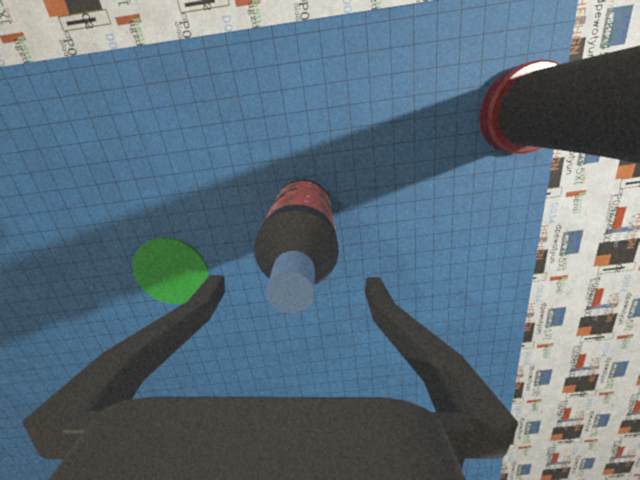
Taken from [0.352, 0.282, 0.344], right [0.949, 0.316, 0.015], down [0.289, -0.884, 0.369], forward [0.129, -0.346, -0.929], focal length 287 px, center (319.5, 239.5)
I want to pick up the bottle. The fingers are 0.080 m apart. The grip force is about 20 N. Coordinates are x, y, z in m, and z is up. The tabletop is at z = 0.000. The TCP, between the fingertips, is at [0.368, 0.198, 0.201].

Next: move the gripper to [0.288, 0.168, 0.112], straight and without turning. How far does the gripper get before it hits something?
About 0.043 m

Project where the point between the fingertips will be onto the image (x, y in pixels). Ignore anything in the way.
[202, 236]

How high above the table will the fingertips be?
0.112 m

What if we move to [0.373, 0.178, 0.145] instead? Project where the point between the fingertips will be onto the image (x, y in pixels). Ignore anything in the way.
[299, 271]

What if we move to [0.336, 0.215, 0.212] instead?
[243, 252]
